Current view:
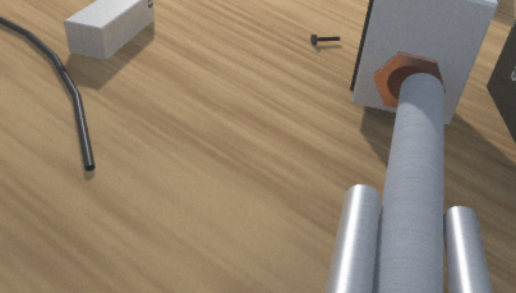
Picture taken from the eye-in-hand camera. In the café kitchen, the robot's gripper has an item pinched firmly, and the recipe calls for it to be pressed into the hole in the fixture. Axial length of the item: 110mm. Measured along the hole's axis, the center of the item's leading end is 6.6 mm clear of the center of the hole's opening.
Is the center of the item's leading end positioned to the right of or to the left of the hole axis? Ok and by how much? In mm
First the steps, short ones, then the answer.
Tip at (422, 91), hole at (409, 84)
Gap along the axis ≈ 6.6 mm
Pushed straight in, it lands at (422, 84)
Its miss has a component of 12.8 px to the right
Scale that way ≈ 1.98 px/mm
Offset = 12.8 / 1.98 = 6.5 mm
Answer: Right, 6.5 mm

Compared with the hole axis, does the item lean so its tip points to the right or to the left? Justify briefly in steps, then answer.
Tip at (422, 91)
50 mm back along its center line: (415, 166)
If it were straight, that would be at (420, 167)
The difference has a component of 5.0 px to the left
At about 2.59 px/mm, that's 5.0 / 2.59 = 1.9 mm
Its tail end leans asin(1.9 / 50) = 2° that way, so its tip points to the right
Answer: Right

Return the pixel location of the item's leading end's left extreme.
(400, 90)

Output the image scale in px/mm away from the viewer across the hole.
1.6

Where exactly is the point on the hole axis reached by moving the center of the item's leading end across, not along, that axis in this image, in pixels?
(408, 92)
